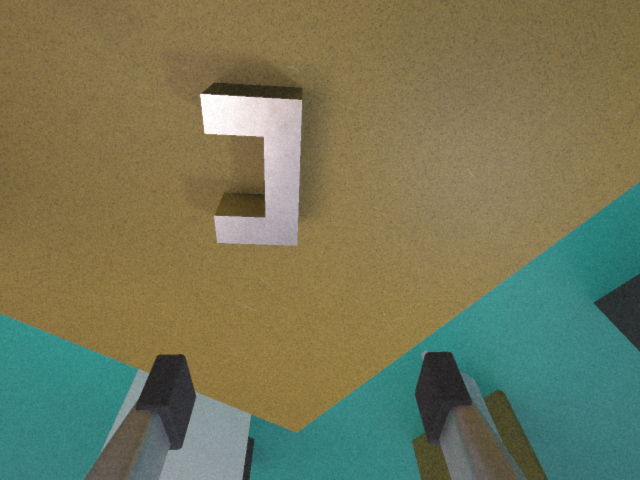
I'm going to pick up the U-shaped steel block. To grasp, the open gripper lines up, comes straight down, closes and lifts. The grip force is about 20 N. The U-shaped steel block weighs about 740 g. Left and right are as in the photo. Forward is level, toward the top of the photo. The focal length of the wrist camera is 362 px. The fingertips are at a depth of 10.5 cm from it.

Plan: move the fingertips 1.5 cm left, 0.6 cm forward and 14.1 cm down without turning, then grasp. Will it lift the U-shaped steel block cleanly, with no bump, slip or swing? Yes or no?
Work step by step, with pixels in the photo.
Open fingertips: (228, 169) and (337, 169)
Their height above the table: 1.7 cm
Way in: clear.
The fingers overlap it by 1.5 cm from their tips.
Width at the pads: 2.0 cm
Once gripped, the pads press on it head-on.
Weight: about 740 g
Center of mass: (266, 169), 1.0 cm horizontally from the middle of where it's gripped
The pads can hold that.
Answer: Yes
